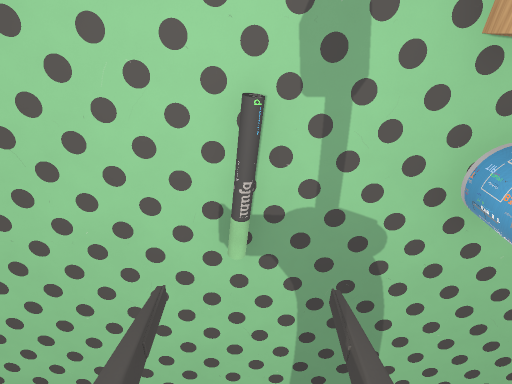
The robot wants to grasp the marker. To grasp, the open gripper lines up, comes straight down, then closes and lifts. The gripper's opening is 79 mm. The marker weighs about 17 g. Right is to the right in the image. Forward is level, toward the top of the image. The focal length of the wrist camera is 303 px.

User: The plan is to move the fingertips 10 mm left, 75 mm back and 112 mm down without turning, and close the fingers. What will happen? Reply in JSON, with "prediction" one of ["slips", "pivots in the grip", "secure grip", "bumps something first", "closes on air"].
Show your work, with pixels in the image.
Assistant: Open fingertips: (198, 258) and (284, 260)
Their height above the table: 6 mm
Way in: clear.
Between the pads: nothing. They close 3 mm to the side of it.
Answer: {"prediction": "closes on air"}
